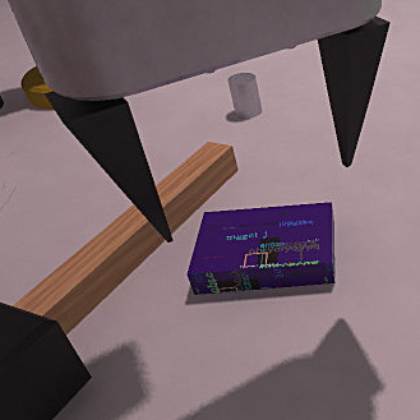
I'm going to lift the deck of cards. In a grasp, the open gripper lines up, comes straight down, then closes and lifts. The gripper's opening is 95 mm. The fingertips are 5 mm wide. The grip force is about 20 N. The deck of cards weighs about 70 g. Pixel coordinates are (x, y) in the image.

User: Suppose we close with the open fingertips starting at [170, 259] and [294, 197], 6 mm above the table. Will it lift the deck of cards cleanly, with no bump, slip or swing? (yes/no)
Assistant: no
